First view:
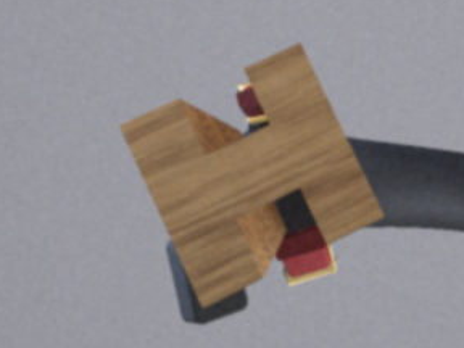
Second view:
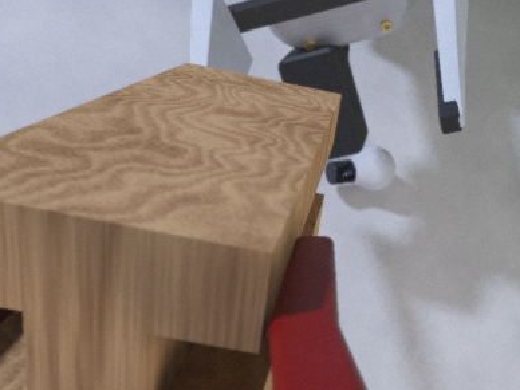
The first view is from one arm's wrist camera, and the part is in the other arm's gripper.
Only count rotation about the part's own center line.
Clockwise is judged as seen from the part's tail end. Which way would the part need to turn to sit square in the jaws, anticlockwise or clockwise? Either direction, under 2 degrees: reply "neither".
anticlockwise
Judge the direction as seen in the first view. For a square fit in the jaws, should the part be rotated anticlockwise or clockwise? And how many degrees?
11.2 degrees clockwise
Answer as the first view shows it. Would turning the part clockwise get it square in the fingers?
yes
